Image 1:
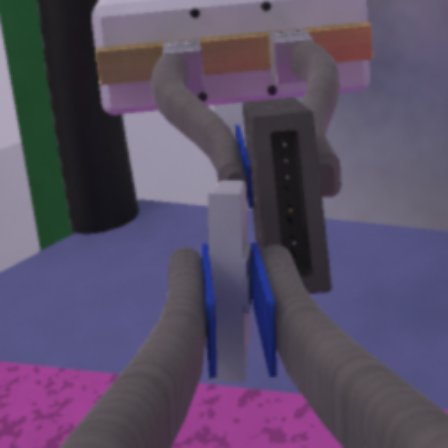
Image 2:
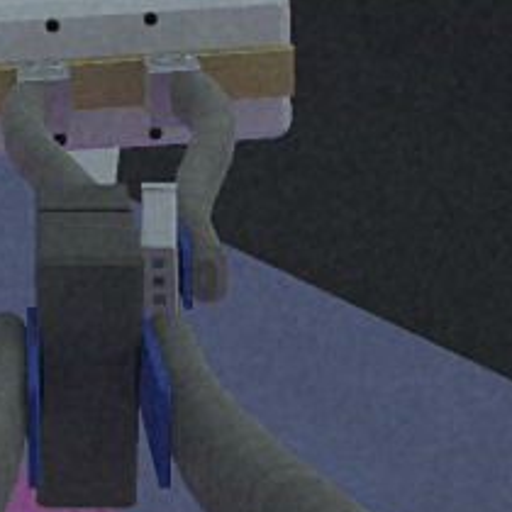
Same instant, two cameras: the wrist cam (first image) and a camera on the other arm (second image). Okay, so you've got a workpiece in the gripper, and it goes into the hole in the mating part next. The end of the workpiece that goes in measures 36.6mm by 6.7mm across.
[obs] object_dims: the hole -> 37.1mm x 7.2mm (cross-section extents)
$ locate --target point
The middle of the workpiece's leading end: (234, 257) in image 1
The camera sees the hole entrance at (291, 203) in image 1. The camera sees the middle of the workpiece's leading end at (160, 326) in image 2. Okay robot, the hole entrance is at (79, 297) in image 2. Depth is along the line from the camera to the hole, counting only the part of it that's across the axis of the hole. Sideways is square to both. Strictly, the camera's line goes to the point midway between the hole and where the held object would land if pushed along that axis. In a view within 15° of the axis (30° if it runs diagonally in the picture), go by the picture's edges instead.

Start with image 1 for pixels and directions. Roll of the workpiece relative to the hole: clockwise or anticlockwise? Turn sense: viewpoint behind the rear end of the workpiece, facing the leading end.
clockwise

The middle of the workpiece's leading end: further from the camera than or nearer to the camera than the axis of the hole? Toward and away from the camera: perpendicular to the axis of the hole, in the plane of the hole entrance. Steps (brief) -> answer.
Image 1: leading end at (234, 257), hole at (291, 203)
Image 2: leading end at (160, 326), hole at (79, 297)
Let g be the gap along the axis, d the offset away from image 1's camera, and s the offset to the right in image 1
s ≈ -18.2 mm
In image 1 it looks 4.2 mm out along the axis: 0.34 g + 0.93 d + 0.15 s = 4.2
In image 2 it looks -6.5 mm out along the axis: 0.57 g - 0.77 d + 0.29 s = -6.5
Solving: g = 5.3 mm, d = 5.5 mm
Answer: further

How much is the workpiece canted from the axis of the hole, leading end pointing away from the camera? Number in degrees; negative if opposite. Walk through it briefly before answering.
Leading end at (234, 257)
10 mm back along its center line: (230, 270)
If it were straight, that would be at (238, 275)
The difference has a component of 6.4 px nearer to the camera
At about 4.43 px/mm, that's 6.4 / 4.43 = 1.4 mm
Its rear end leans asin(1.4 / 10) = 8° that way, so its leading end points further from the camera
Answer: 8

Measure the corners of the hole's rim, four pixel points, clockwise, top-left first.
(269, 132), (297, 129), (313, 276), (284, 278)

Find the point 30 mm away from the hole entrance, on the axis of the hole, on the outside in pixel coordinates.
(317, 249)

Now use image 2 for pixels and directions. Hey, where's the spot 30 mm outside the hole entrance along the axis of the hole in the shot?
(70, 212)

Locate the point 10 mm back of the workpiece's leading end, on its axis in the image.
(161, 290)

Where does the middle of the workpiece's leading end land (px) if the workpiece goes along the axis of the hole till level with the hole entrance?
(164, 344)

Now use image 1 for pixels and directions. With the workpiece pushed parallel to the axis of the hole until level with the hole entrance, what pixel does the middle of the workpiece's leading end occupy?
(232, 249)
